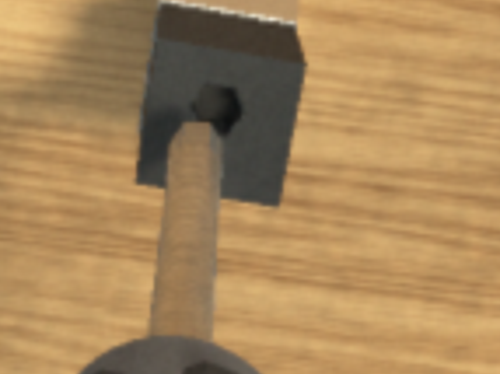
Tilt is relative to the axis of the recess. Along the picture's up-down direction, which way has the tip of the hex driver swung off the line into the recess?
Upward
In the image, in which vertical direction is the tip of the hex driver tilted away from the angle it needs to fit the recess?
Up
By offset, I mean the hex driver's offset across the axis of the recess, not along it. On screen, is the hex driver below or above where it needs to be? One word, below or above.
below
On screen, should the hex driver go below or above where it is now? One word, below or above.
above
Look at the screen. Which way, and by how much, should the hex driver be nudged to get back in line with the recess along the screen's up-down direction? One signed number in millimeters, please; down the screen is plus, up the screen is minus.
-2.2 mm
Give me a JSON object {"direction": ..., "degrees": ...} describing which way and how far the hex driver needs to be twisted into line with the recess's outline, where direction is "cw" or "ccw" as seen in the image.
{"direction": "cw", "degrees": 8}
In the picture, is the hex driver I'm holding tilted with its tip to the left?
No
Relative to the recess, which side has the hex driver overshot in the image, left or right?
Left
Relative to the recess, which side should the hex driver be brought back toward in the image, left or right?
Right
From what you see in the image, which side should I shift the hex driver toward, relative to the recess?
The right
